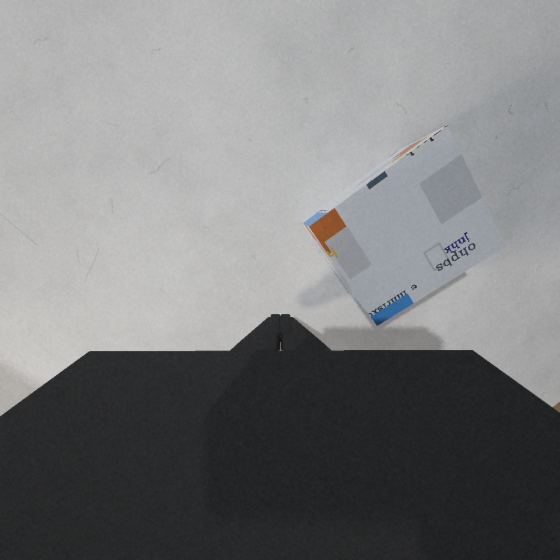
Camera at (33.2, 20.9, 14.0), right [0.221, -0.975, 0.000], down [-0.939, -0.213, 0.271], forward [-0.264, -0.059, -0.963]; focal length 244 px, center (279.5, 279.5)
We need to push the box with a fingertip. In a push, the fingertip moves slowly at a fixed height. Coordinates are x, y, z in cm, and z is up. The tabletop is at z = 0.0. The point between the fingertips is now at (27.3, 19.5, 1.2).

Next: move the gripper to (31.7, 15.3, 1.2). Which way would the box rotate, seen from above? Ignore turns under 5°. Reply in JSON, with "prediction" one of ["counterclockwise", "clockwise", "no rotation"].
{"prediction": "counterclockwise"}
